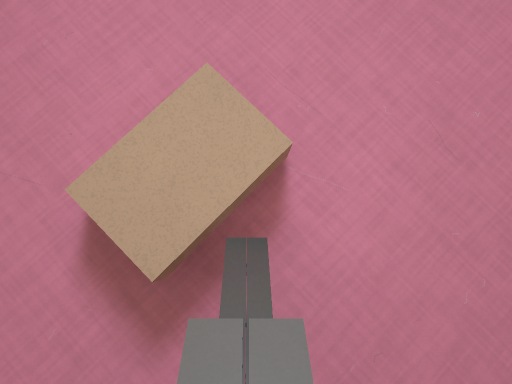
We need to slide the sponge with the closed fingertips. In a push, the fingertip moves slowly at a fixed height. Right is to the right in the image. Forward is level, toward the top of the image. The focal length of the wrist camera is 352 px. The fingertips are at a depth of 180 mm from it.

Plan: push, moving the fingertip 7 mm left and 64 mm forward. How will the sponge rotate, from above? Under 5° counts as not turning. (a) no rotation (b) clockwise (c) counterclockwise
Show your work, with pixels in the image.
The push goes from (246, 252) to (234, 134).
In the image, it goes mostly up.
The center of mass is at (185, 172). Projected to the push's height, it's at (183, 168).
The push's line passes right of the center of mass.
Pushing up, right of the center of mass, turns it counterclockwise.
Answer: c

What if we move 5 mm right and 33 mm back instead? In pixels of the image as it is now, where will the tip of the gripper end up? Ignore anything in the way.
(256, 320)

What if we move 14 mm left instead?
(219, 252)

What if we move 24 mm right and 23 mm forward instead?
(293, 208)

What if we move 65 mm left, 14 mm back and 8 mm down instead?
(122, 279)
